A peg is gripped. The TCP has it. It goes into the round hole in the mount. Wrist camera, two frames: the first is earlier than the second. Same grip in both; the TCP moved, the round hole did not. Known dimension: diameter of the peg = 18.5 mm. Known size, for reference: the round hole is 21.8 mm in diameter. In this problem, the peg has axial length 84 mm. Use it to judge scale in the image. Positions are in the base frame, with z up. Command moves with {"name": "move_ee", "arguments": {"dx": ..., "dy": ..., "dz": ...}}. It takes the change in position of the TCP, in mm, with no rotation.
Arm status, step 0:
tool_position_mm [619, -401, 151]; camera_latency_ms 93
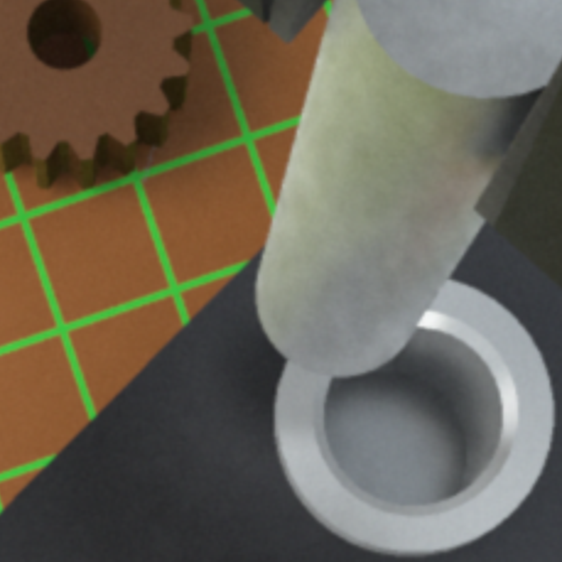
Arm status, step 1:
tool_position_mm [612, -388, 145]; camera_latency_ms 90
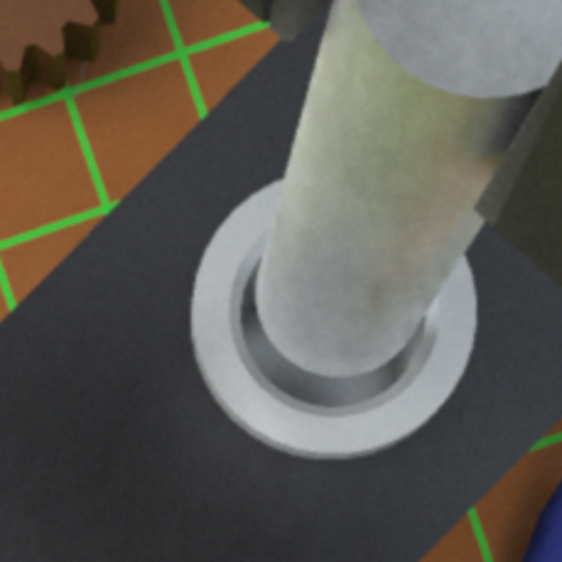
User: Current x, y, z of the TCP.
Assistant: [612, -388, 145]
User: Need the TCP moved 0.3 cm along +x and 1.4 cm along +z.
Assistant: {"name": "move_ee", "arguments": {"dx": 3, "dy": 0, "dz": 14}}
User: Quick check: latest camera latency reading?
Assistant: 90 ms
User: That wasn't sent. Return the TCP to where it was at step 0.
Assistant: {"name": "move_ee", "arguments": {"dx": 7, "dy": -13, "dz": 6}}
